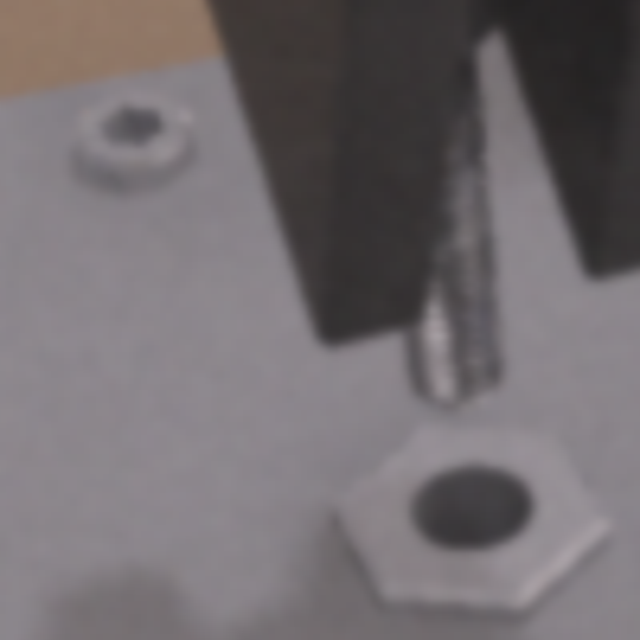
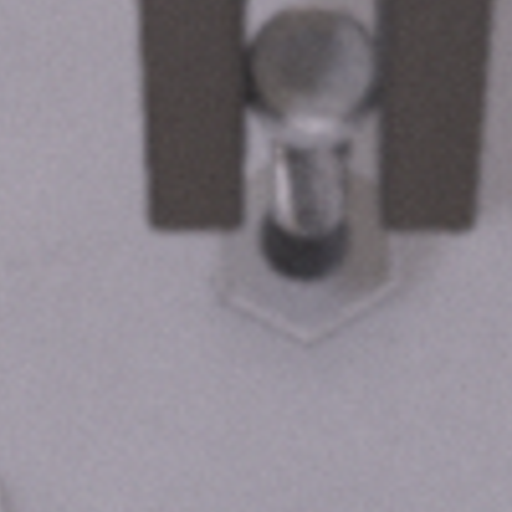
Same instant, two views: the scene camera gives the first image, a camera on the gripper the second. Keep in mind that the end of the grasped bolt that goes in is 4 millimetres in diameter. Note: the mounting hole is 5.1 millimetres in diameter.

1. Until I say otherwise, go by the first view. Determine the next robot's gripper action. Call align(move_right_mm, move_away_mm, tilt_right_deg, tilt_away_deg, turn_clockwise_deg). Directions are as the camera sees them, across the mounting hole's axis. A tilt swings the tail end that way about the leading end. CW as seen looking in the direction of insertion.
align(0.1, 0.0, 0, 0, 0)
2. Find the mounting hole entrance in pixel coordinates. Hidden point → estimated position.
(471, 508)
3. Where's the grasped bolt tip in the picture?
(456, 380)
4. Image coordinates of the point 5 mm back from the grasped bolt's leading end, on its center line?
(448, 288)
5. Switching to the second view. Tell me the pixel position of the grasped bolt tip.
(308, 200)
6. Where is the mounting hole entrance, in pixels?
(304, 237)
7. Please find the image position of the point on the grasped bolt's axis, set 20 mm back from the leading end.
(312, 78)
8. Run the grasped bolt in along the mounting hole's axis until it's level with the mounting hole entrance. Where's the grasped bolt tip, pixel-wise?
(307, 237)
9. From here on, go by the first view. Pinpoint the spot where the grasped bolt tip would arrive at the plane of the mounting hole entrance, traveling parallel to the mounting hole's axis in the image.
(468, 508)
